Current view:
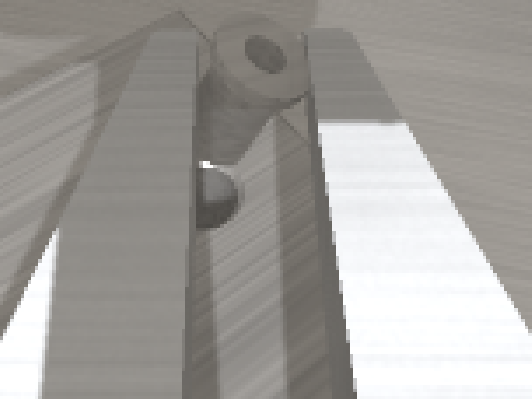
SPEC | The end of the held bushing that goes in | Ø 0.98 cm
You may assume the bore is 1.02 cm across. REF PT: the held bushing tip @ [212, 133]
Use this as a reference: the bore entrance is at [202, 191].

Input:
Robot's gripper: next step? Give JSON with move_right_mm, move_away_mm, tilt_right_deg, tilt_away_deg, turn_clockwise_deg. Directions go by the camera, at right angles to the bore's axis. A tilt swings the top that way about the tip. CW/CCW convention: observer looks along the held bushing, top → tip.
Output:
{"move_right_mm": -1.7, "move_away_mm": 2.5, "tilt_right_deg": -25, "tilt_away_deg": 1, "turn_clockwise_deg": 0}

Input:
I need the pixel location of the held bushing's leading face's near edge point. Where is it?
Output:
[213, 165]

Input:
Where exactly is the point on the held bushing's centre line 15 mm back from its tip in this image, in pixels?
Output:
[261, 59]

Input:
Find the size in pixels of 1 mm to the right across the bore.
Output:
6.9

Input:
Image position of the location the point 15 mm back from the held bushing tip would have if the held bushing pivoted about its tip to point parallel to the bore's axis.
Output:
[210, 52]

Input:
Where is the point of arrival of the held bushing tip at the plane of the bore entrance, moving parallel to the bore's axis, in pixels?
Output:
[215, 206]
